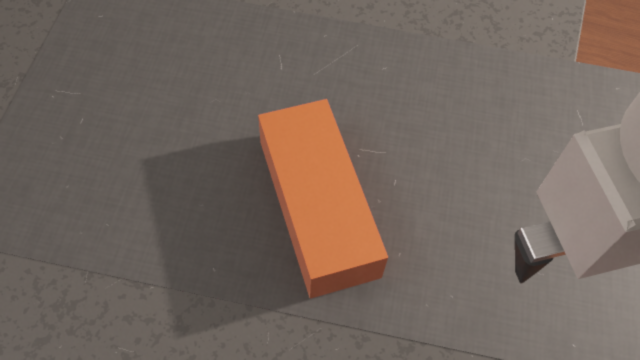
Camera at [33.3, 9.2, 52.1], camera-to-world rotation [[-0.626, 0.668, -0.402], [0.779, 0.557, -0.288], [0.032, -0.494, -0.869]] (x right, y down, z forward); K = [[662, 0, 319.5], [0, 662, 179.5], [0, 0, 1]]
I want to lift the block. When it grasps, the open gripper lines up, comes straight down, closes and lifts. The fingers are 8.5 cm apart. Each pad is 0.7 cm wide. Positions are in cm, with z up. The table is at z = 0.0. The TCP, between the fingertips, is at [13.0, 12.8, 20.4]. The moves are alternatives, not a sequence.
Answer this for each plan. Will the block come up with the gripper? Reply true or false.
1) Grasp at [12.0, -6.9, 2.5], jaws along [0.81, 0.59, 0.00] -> false
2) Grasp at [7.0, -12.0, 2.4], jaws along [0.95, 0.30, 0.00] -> false
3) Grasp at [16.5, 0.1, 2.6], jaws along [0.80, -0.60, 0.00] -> false
